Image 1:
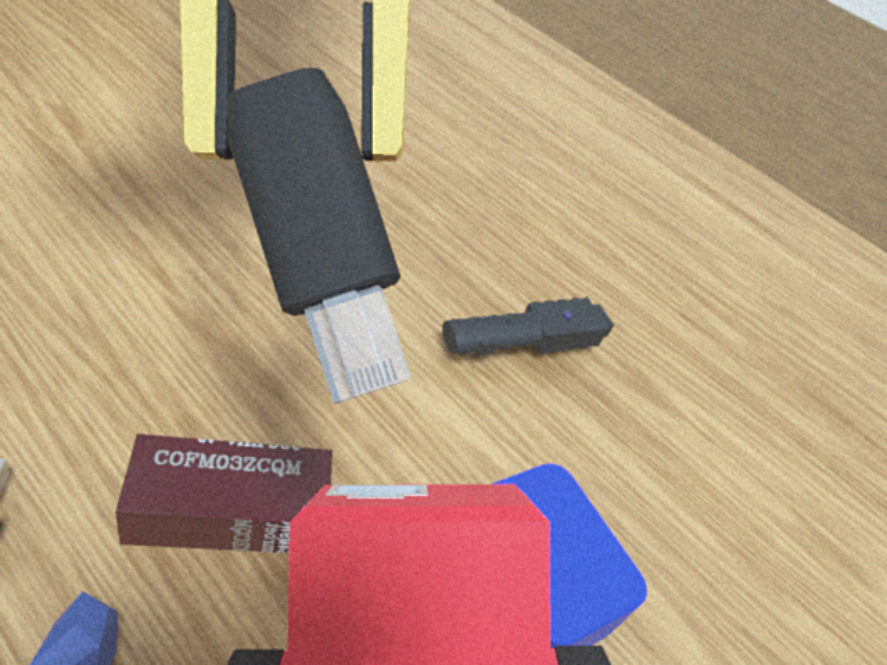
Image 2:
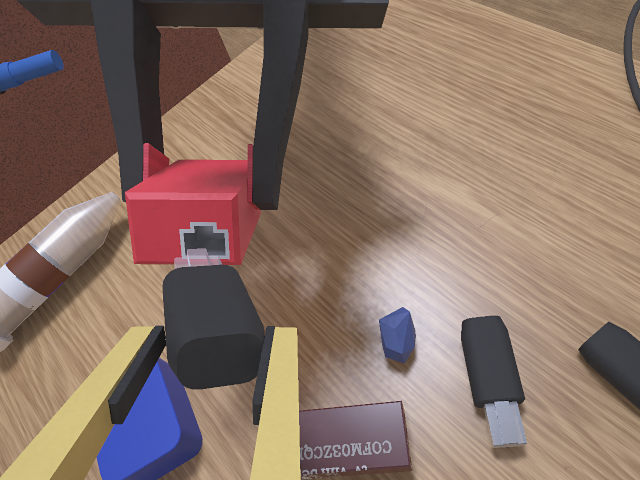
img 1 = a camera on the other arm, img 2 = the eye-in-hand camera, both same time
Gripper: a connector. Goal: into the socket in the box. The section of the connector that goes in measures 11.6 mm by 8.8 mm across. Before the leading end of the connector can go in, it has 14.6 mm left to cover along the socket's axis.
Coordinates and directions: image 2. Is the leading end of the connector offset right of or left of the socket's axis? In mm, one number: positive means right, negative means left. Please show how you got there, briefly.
Tip at (196,267), socket at (204,244)
Gap along the axis ≈ 14.6 mm
Pushed straight in, it lands at (208,249)
Its miss has a component of 2.8 px right
Scale that way ≈ 3.33 px/mm
Offset = 2.8 / 3.33 = 0.8 mm
Answer: 0.8

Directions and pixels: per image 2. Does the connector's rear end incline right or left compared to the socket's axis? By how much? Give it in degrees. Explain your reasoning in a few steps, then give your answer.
Tip at (196,267)
30 mm back along its center line: (209,316)
If it were straight, that would be at (164,320)
The difference has a component of 43.6 px right
At about 4.67 px/mm, that's 43.6 / 4.67 = 9.3 mm
Its rear end leans asin(9.3 / 30) = 18° that way, so its tip points left
Answer: 18° right

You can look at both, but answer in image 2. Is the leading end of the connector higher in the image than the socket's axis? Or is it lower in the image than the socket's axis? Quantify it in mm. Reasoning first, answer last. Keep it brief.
Tip at (196,267), socket at (204,244)
Gap along the axis ≈ 14.6 mm
Pushed straight in, it lands at (208,249)
Its miss has a component of 5.1 px down in the image
Scale that way ≈ 3.15 px/mm
Offset = 5.1 / 3.15 = 1.6 mm
Answer: 1.6 mm lower

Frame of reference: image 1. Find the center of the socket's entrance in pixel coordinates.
(378,490)

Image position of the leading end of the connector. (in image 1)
(374,391)

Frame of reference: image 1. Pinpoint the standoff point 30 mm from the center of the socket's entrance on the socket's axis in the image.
(379,289)

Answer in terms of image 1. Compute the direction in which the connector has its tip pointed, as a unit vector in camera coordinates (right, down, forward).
[0.31, 0.95, -0.04]

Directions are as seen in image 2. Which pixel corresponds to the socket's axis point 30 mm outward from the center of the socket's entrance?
(177,285)

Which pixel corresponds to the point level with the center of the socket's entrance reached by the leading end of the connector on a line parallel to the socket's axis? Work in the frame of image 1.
(373,488)

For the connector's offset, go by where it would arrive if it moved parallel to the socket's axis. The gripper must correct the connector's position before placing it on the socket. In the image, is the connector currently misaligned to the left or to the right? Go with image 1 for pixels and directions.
To the left
